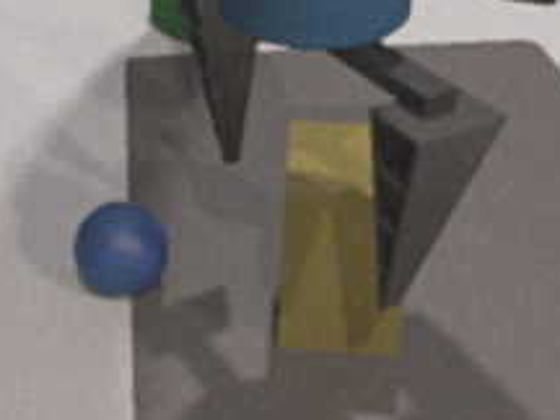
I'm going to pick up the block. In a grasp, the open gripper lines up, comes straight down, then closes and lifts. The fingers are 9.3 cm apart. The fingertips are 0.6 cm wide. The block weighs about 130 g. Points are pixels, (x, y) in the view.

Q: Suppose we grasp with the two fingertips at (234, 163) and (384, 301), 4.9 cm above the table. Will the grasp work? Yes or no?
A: No
